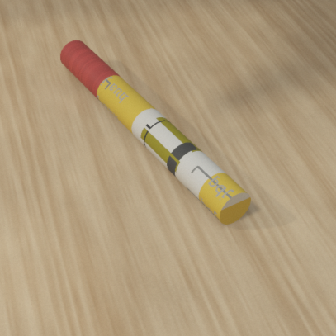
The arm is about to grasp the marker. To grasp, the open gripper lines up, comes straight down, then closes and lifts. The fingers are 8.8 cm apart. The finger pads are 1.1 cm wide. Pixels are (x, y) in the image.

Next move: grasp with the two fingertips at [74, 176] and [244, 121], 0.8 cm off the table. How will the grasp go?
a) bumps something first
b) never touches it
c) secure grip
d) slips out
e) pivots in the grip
c
